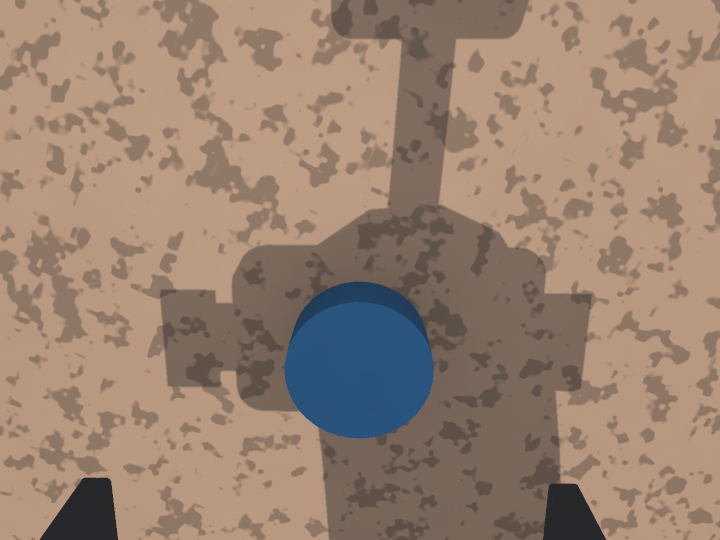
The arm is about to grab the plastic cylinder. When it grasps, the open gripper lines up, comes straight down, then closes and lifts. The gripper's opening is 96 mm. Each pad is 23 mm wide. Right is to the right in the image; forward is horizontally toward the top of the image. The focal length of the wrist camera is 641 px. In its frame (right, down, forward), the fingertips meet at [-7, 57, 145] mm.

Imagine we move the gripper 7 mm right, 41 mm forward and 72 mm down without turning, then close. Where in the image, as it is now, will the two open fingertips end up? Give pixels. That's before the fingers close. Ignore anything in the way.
[210, 258] and [514, 262]

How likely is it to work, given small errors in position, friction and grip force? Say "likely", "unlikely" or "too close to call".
unlikely
